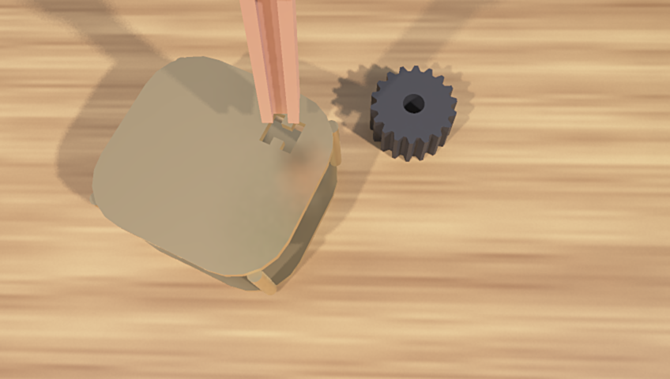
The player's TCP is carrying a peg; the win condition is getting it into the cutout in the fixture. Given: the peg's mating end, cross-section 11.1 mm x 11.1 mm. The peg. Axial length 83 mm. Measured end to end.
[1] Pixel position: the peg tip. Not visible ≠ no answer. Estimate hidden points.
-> [281, 106]
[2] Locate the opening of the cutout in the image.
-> [282, 132]
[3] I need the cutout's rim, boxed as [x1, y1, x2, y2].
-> [259, 112, 305, 152]
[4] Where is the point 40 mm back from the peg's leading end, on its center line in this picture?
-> [272, 24]
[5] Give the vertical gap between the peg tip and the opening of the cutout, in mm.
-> 21 mm
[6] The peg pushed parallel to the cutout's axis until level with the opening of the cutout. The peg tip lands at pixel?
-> [289, 134]
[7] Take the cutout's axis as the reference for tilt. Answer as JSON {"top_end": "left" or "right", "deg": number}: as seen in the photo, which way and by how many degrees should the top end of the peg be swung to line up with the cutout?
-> {"top_end": "left", "deg": 5}
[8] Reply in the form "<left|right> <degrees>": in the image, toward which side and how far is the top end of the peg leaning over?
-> right 5
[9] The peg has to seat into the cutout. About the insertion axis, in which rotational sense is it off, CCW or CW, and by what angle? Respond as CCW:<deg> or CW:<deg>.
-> CCW:26
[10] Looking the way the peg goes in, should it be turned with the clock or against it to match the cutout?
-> With it
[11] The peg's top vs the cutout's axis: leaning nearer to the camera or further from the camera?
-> Further
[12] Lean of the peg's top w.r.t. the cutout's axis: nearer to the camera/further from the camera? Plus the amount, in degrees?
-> Further, 2°
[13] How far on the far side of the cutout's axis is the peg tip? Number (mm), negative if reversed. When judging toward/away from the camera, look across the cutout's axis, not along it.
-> -2
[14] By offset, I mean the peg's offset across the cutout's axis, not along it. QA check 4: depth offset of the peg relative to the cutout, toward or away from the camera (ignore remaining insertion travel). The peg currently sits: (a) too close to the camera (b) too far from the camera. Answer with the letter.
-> a
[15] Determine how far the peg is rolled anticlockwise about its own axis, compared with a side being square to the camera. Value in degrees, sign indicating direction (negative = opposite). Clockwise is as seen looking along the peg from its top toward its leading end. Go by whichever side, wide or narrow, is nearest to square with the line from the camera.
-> -8
